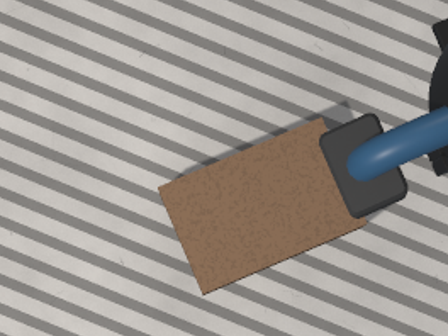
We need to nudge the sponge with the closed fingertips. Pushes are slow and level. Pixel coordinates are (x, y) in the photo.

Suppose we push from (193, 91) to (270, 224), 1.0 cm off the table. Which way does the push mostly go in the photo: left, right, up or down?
down

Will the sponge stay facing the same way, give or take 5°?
Yes.
